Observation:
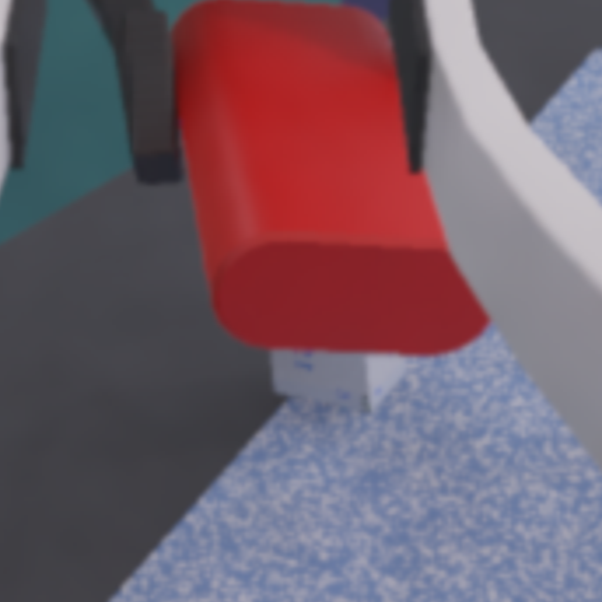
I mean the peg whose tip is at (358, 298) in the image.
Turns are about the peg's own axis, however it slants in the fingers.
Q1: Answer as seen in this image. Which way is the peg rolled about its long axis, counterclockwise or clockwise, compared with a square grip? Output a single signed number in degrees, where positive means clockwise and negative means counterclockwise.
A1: 12
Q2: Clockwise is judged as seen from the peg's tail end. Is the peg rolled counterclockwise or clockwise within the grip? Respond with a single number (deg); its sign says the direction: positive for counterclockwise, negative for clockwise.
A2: 12
